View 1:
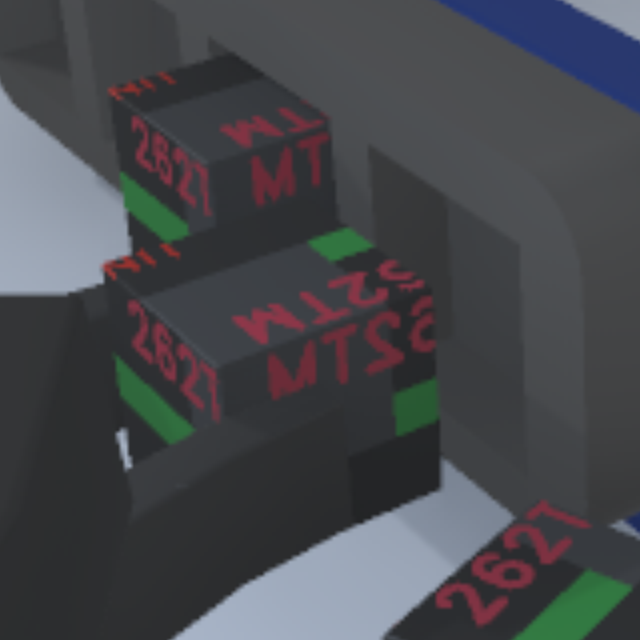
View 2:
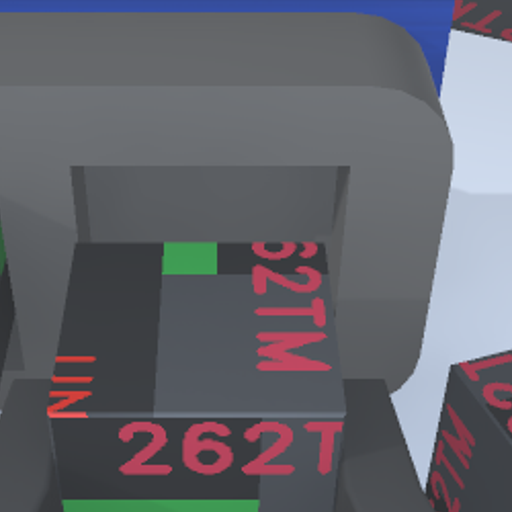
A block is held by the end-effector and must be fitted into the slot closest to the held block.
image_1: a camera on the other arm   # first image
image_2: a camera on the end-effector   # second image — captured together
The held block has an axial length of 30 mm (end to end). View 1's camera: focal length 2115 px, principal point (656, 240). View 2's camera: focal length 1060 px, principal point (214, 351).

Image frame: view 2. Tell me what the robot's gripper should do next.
It's lined up and straight, so push it straight in.
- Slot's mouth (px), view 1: (446, 308)
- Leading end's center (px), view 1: (375, 340)
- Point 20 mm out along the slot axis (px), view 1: (318, 358)
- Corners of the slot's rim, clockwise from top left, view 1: (367, 142), (519, 244), (528, 477), (384, 363)
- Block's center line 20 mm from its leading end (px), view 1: (241, 391)
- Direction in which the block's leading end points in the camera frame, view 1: [0.78, -0.30, 0.54]
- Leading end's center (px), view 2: (201, 335)
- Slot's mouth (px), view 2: (210, 276)
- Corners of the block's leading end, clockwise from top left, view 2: (75, 241), (324, 241), (309, 416), (94, 416)
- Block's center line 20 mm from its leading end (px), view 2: (199, 445)
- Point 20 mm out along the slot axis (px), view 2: (210, 375)
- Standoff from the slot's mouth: 10.6 mm
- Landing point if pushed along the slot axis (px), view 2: (201, 285)
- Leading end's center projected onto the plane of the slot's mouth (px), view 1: (442, 314)
